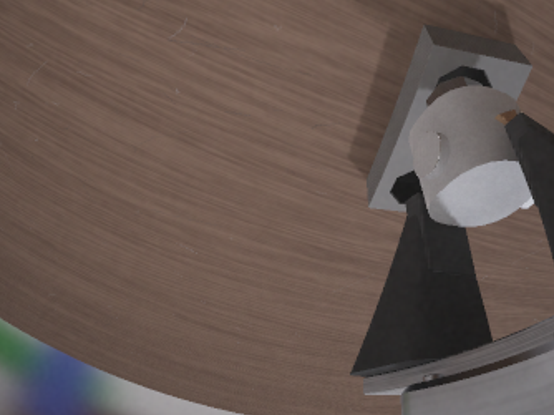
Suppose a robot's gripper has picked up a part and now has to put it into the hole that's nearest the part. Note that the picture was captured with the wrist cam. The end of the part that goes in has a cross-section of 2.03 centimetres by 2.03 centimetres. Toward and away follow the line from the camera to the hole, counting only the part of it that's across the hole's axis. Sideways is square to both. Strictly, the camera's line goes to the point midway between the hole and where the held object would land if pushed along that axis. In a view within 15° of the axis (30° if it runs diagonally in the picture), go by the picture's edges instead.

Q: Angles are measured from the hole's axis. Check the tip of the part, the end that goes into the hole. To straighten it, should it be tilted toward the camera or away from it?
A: Away from it

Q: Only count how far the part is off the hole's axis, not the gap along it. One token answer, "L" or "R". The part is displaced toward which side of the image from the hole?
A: L

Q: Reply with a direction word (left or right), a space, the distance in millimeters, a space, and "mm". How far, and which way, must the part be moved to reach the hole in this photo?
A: right 3.2 mm

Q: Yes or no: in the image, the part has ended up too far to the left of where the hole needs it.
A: Yes

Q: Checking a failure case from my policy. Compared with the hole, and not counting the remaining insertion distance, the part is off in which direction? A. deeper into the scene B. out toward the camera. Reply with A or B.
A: B

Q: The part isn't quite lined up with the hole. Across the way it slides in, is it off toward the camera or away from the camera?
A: toward

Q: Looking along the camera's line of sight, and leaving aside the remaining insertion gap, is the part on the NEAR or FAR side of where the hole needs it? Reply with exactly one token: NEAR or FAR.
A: NEAR

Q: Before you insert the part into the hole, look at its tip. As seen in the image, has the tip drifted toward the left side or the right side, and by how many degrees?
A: The right side, 3 degrees

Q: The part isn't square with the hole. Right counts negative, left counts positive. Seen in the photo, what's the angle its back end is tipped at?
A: 3°

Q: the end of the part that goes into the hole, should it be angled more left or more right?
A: left
